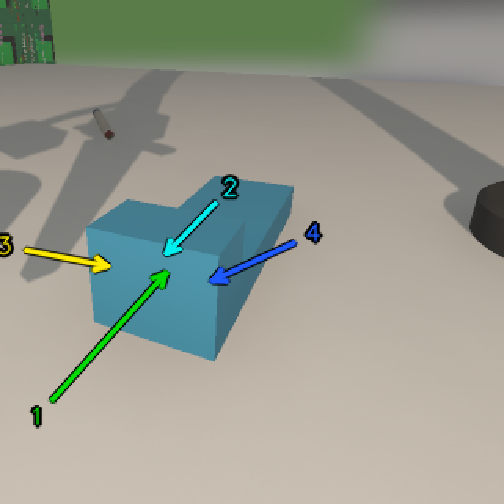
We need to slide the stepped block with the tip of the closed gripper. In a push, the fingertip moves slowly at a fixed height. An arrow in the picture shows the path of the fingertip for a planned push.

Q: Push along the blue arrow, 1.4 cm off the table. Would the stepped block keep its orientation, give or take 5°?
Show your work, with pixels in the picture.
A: The push goes from (294, 243) to (212, 280).
In the picture, it goes mostly left.
The center of mass is at (206, 242).
The push's line passes below the center of mass.
Pushing left, below the center of mass, turns it clockwise.
Answer: No.
